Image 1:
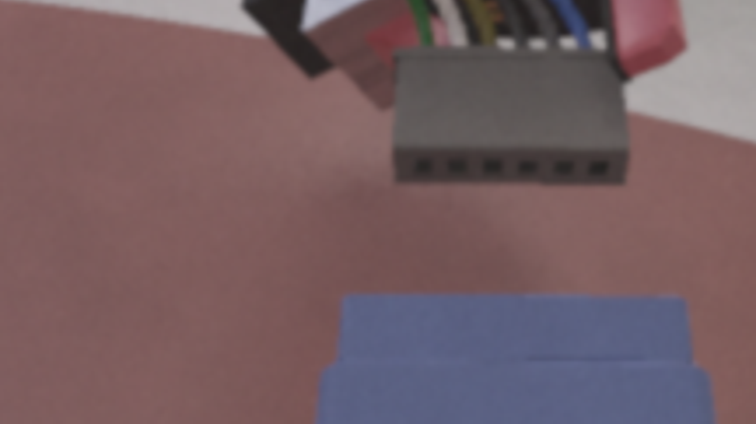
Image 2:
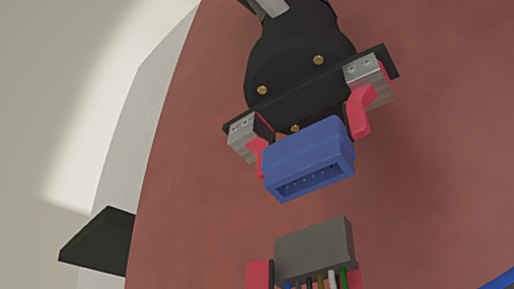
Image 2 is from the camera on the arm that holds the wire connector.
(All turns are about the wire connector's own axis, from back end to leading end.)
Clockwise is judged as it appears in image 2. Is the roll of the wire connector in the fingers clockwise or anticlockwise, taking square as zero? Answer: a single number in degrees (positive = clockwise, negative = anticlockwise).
-31.6
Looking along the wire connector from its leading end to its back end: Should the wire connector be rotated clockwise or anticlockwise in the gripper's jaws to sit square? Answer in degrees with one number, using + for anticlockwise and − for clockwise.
+31.6
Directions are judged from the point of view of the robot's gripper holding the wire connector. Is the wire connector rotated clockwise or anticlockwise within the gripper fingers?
Anticlockwise
